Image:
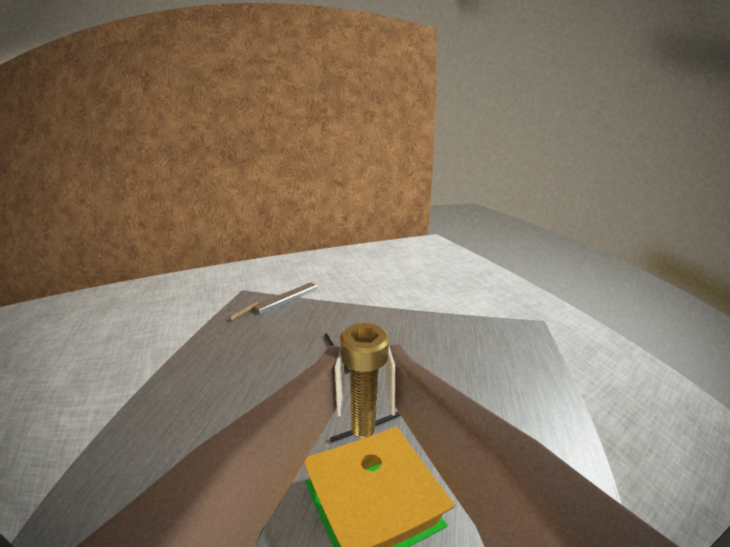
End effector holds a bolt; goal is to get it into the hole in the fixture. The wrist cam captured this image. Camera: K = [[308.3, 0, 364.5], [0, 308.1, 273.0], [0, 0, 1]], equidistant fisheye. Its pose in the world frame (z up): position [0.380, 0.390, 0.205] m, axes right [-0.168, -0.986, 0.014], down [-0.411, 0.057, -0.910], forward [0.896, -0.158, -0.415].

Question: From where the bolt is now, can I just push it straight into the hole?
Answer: No. Move the bolt 5.1 mm right and 4.2 mm away from the camera. Then push it straight in.

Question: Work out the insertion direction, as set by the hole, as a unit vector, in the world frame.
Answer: [0.00, 0.00, -1.00]

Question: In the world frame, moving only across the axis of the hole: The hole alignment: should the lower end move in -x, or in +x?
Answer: +x

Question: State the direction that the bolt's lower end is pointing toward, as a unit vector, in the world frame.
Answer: [0.00, 0.00, -1.00]

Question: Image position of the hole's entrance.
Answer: x=371, y=462

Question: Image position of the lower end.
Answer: x=363, y=429

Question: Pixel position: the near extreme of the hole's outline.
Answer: x=370, y=471

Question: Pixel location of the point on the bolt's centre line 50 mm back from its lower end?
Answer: x=364, y=352

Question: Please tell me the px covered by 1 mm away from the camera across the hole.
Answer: 1.4

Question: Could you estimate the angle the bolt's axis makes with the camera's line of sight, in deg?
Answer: 37°

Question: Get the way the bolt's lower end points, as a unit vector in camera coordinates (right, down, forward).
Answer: [-0.01, 0.91, 0.41]

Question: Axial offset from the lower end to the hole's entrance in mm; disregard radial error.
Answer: 40.6 mm

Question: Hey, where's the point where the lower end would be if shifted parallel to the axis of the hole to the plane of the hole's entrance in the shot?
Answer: x=362, y=468
